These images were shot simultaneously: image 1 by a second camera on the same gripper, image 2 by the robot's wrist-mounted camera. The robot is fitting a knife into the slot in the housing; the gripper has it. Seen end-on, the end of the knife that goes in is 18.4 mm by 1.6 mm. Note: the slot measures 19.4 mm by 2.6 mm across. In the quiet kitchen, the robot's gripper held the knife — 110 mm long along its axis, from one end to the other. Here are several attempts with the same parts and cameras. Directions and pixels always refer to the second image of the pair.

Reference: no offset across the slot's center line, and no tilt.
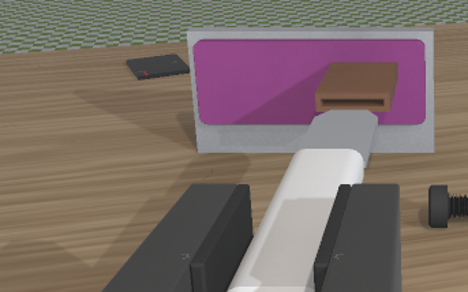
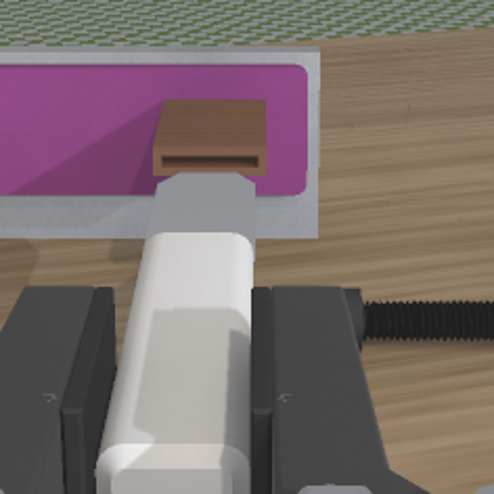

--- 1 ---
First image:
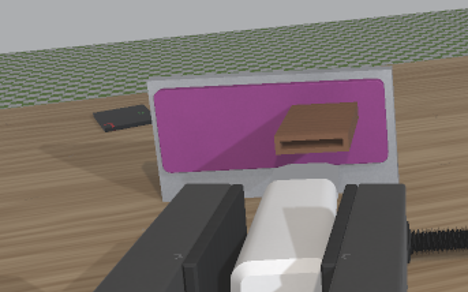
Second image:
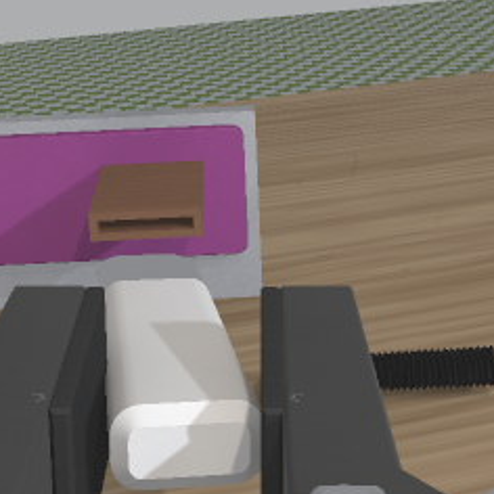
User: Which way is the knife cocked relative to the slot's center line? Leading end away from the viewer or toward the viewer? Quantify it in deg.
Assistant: Away, 10 degrees
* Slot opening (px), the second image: (145,224)

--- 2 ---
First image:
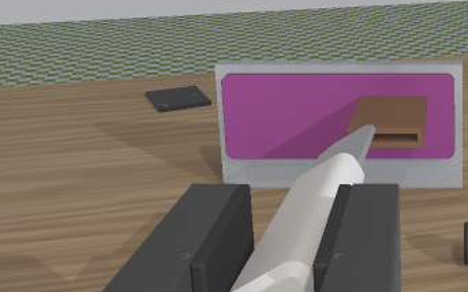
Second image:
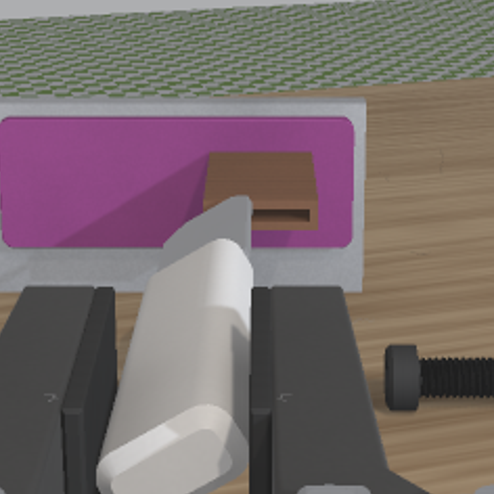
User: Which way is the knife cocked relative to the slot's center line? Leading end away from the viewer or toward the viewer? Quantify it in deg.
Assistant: Away, 3 degrees
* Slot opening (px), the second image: (260,215)

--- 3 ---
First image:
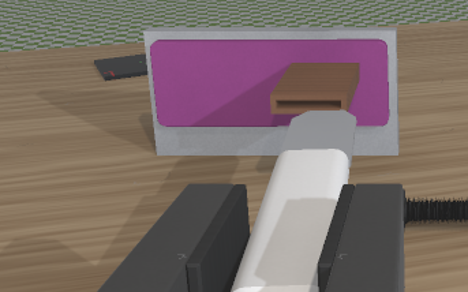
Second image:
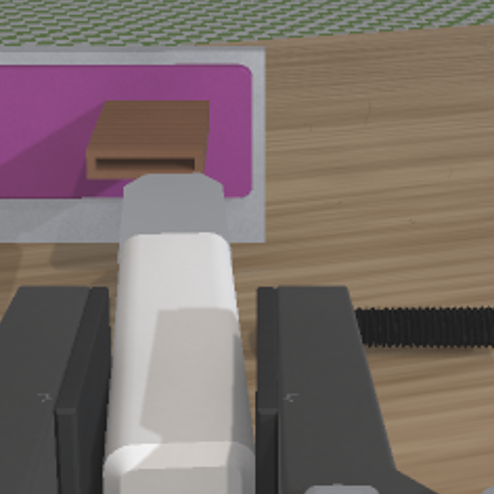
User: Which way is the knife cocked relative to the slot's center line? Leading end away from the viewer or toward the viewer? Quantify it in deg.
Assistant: Away, 1 degree
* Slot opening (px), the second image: (144,164)

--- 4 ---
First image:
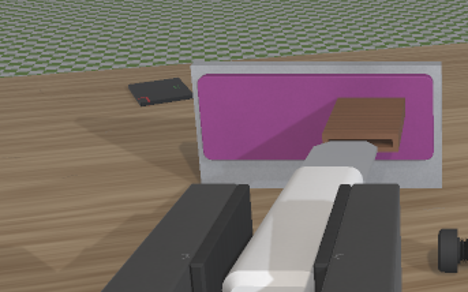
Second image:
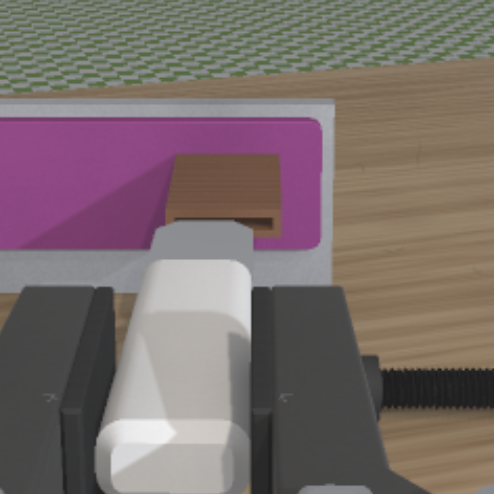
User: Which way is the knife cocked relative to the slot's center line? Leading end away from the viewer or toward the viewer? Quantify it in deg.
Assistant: Away, 7 degrees
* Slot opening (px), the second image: (223,223)

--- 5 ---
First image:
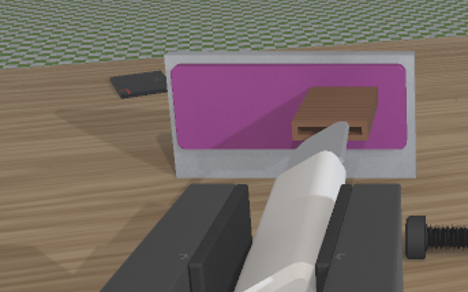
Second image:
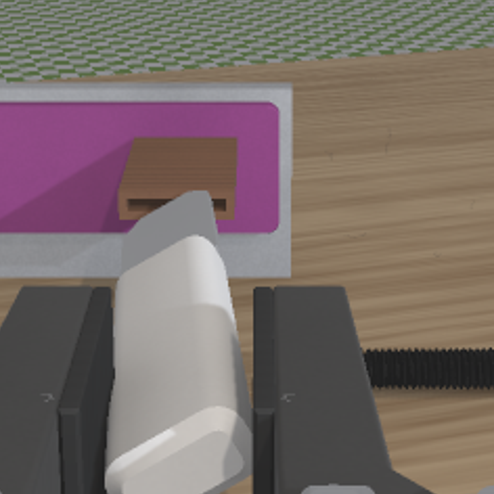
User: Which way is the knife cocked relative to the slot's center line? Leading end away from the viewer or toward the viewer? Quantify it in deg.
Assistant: Away, 5 degrees
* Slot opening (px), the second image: (176,205)
